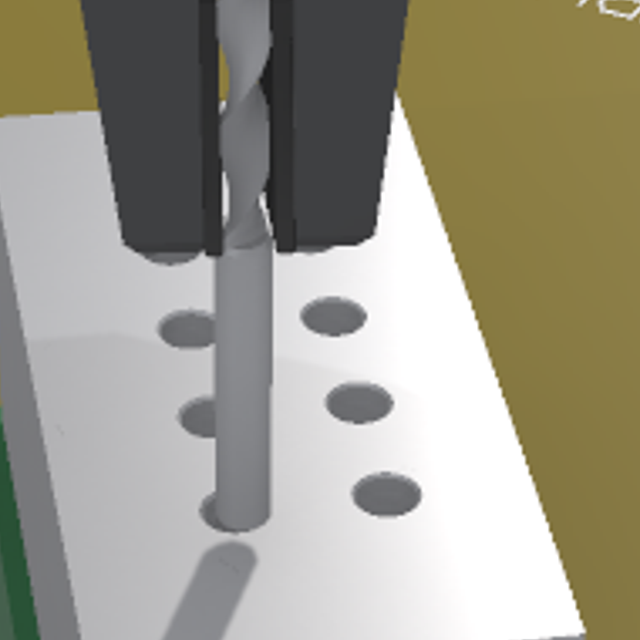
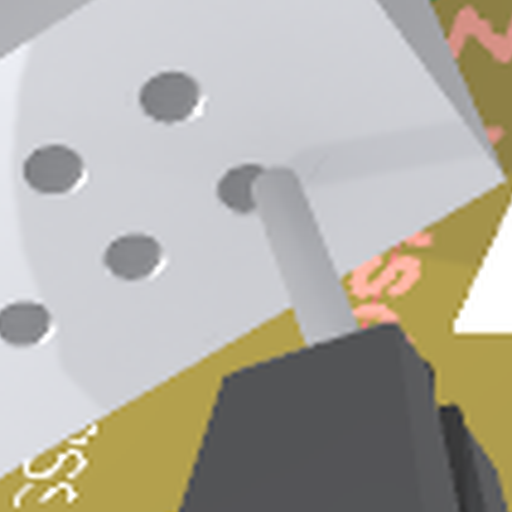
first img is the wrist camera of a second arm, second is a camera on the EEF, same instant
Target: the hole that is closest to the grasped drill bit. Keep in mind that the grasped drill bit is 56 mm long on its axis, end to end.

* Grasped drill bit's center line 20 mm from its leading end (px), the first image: (243, 295)
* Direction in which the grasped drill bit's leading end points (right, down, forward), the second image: [-0.22, -0.51, 0.83]
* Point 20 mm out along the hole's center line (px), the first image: (233, 279)
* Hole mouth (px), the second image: (248, 190)
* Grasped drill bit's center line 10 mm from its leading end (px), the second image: (303, 261)
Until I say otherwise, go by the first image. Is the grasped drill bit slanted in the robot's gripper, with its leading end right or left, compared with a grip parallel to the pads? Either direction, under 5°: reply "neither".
neither
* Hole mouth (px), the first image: (235, 510)
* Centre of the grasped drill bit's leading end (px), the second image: (274, 184)
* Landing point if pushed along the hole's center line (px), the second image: (271, 173)
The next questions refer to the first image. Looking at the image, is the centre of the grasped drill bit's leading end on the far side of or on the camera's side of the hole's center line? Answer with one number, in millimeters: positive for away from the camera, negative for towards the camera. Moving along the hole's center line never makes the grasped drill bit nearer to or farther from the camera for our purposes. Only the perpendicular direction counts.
-2.3
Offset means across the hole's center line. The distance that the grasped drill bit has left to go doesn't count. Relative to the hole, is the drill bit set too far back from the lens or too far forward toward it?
Too far forward toward the lens, 2.3 mm.
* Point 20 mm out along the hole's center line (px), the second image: (287, 362)
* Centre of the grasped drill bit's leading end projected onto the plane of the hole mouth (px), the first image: (243, 530)
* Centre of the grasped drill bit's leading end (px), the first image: (243, 515)
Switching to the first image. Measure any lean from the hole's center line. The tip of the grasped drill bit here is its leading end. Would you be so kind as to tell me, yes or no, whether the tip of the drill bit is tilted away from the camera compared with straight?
Yes
